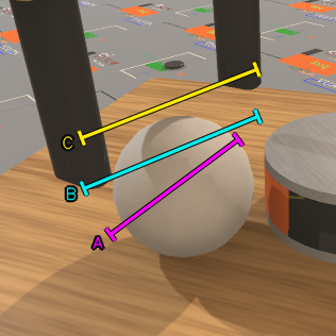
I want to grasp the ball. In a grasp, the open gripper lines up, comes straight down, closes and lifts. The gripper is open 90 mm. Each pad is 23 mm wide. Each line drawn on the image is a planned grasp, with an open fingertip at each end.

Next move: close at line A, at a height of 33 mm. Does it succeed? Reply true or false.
true
